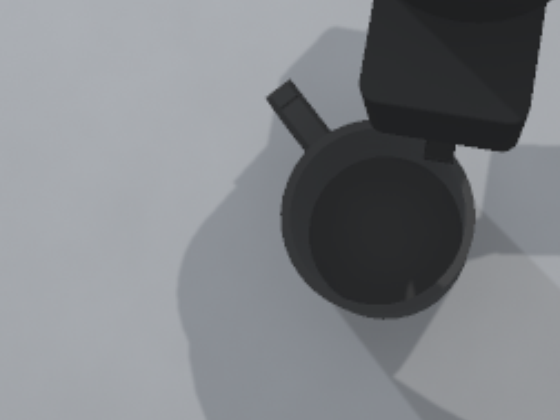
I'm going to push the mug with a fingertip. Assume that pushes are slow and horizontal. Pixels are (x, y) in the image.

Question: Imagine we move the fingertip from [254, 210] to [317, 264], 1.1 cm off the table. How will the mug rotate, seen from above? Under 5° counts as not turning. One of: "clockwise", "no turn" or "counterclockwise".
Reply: counterclockwise
